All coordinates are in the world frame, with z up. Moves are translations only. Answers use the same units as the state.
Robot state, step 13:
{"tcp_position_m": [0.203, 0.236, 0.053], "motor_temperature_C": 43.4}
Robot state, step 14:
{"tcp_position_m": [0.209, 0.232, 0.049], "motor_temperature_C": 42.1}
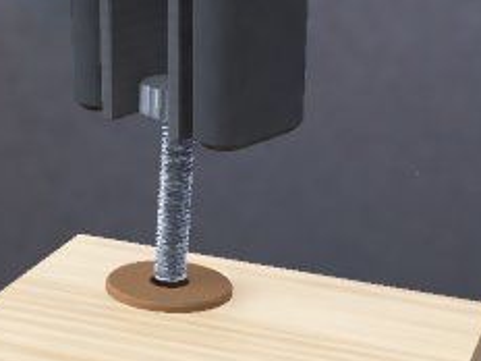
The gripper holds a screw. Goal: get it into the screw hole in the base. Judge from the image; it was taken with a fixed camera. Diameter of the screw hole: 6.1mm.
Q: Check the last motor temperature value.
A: 42.1 C
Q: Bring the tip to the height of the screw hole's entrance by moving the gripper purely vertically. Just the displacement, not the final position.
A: [0.000, 0.000, 0.000]
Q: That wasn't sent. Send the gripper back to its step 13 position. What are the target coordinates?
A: [0.203, 0.236, 0.053]
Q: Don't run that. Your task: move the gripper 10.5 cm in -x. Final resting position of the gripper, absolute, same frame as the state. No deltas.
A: [0.104, 0.232, 0.049]
